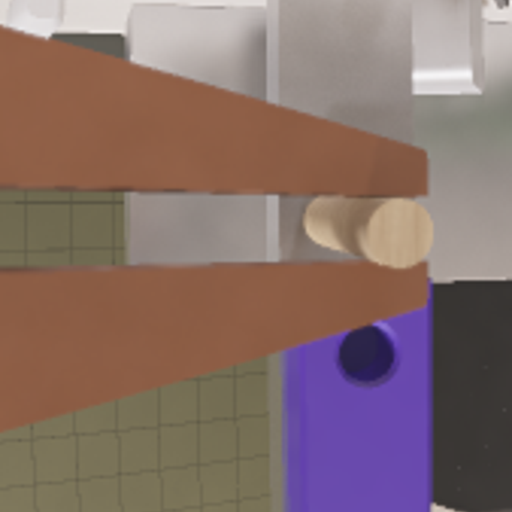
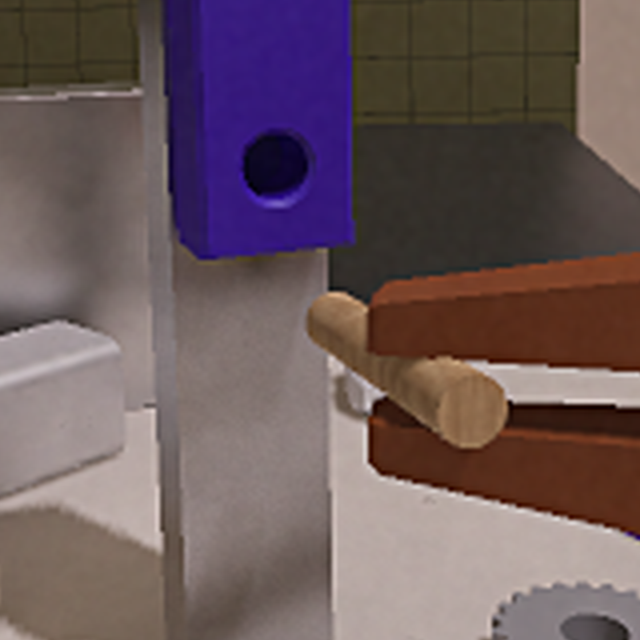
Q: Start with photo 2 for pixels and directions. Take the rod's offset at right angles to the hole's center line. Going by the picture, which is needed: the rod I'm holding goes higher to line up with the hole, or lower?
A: higher
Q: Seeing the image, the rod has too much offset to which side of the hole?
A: The right
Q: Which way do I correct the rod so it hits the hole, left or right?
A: left
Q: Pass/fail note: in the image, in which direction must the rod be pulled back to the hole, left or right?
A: Left
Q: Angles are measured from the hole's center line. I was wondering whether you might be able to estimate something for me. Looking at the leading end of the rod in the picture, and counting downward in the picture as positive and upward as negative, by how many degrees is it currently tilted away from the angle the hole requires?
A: +2°
